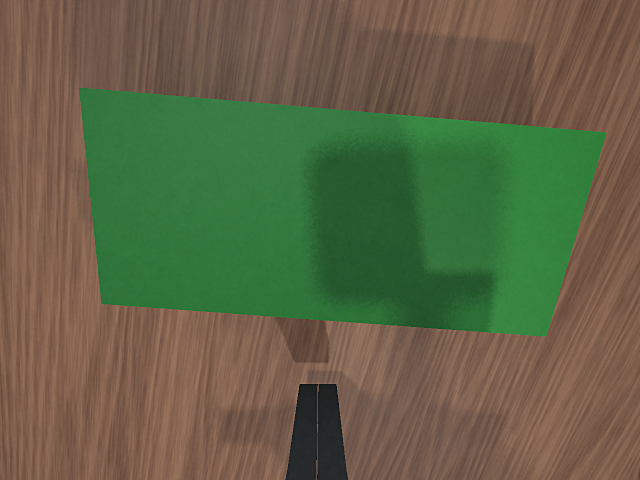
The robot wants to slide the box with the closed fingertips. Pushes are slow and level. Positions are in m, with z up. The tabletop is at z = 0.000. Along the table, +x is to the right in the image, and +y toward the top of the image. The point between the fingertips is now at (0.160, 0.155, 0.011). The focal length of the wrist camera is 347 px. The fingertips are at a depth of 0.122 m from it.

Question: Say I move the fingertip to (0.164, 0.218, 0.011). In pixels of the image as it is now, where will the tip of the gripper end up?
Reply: (332, 217)

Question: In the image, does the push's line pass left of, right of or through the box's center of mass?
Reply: Through it

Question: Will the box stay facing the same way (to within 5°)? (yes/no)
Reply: yes
